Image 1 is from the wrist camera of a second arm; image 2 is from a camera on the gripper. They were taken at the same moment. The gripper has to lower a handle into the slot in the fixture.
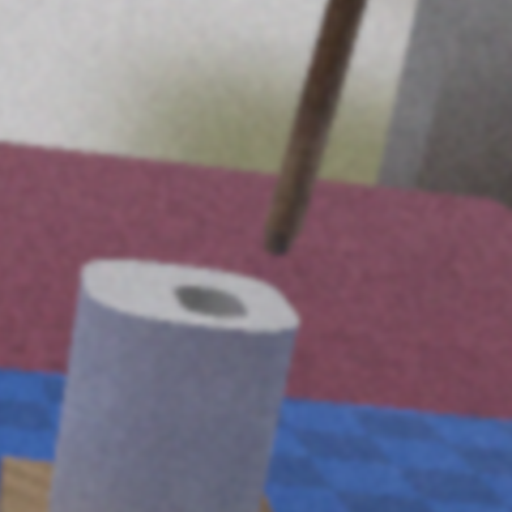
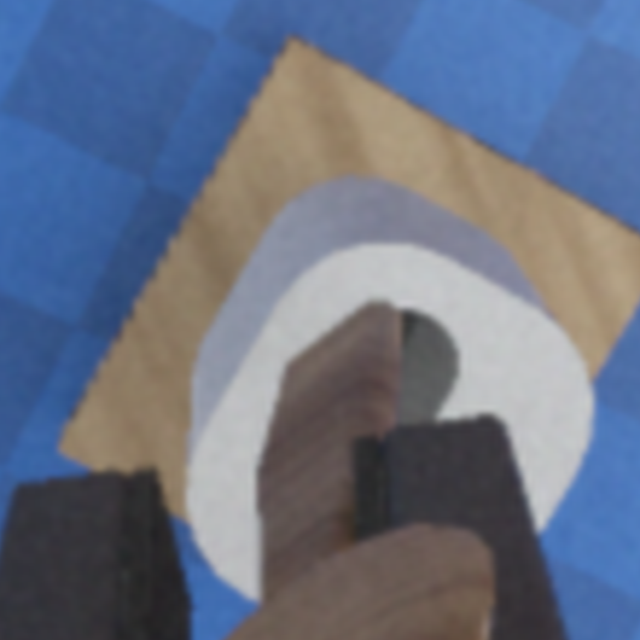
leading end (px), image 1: (276, 252)
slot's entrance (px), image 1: (210, 301)
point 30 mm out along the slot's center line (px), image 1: (244, 115)
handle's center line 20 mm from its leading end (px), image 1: (312, 125)
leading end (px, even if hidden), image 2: (344, 340)
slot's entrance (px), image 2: (382, 400)
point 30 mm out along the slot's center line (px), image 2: (407, 489)
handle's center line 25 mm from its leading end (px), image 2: (333, 403)
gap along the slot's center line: 10 mm
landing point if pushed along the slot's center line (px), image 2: (338, 316)
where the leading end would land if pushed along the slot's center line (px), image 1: (263, 316)
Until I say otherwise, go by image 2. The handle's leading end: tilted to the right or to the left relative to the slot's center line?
right
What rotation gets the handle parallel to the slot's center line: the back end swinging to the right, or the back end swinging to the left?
right
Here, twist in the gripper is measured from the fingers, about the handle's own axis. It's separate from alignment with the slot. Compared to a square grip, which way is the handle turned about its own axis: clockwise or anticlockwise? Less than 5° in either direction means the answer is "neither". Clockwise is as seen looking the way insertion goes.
anticlockwise
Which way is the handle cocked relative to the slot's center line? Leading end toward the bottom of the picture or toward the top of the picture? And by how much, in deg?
1° down
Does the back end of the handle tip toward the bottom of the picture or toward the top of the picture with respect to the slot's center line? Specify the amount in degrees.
1° up
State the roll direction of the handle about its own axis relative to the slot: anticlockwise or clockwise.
clockwise
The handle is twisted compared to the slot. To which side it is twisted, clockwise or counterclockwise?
Clockwise
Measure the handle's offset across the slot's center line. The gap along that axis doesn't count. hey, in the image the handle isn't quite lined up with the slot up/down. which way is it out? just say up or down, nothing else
up
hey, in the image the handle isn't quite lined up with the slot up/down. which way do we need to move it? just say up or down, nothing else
down
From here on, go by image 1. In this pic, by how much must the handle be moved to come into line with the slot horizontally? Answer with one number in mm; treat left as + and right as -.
+9 mm
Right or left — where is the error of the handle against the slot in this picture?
Right
